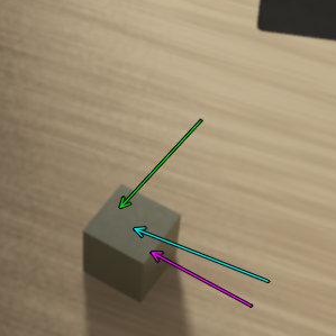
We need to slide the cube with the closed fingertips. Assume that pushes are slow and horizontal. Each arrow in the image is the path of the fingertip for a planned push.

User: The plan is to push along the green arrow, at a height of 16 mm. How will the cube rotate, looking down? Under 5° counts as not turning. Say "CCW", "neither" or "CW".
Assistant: CCW
